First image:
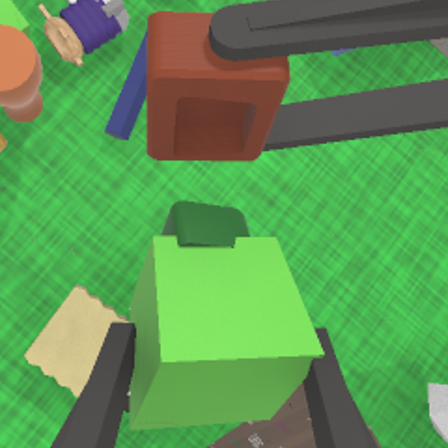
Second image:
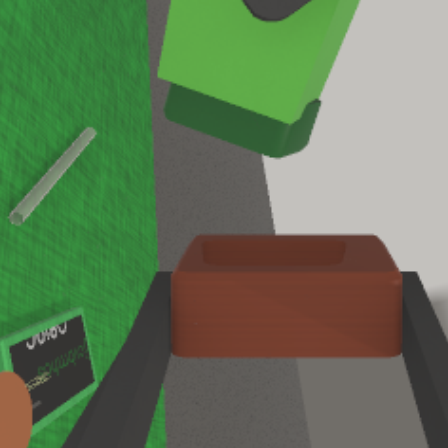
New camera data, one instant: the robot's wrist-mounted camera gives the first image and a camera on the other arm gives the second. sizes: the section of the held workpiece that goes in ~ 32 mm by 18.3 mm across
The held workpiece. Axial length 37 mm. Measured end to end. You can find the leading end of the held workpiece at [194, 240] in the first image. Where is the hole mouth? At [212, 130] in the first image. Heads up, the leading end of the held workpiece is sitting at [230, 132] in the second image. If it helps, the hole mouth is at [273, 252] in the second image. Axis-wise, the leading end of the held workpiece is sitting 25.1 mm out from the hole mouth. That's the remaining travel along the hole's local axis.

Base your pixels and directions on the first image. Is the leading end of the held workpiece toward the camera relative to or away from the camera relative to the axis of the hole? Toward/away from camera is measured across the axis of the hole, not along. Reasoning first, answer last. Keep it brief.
The first image: leading end at [194, 240], hole at [212, 130]
The second image: leading end at [230, 132], hole at [273, 252]
Let g be the gap along the axis, d the offset away from the first image's camera, and s the offset to the right in the first image
s ≈ -5.0 mm
In the first image it looks 26.4 mm out along the axis: 0.89 g + 0.45 d + 0.01 s = 26.4
In the second image it looks -9.3 mm across the axis (right is positive): -1.0 d + 0.07 s = -9.3
Solving: g = 25.2 mm, d = 9.0 mm
Final answer: Away
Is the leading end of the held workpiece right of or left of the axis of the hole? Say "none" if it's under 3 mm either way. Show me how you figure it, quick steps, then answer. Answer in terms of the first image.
Leading end at [194, 240], hole at [212, 130]
Gap along the axis ≈ 25.1 mm
Pushed straight in, it lands at [193, 146]
Its miss has a component of 19.8 px left
Scale that way ≈ 3.98 px/mm
Offset = 19.8 / 3.98 = 5.0 mm
Final answer: Left
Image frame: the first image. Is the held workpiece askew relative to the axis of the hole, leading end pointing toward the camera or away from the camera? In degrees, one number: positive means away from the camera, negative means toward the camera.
17
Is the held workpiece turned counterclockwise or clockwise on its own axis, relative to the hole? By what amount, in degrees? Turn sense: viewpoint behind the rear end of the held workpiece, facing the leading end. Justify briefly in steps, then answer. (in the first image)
Across its leading end, its midline runs from [159, 240] to [228, 241]
Matched to the hole, that would run from [158, 244] to [229, 237]
So it's rolled about 12° clockwise
Final answer: Clockwise, 12°
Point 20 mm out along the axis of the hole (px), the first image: [214, 207]
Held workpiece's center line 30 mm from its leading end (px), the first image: [216, 359]
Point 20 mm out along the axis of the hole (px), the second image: [273, 158]
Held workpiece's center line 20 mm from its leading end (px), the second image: [257, 44]
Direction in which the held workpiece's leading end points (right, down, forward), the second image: [-0.30, 0.94, 0.15]
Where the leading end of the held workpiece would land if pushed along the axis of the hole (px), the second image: [230, 246]
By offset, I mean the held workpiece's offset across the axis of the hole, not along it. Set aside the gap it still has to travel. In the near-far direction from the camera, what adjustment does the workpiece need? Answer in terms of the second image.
Move it nearer the camera.
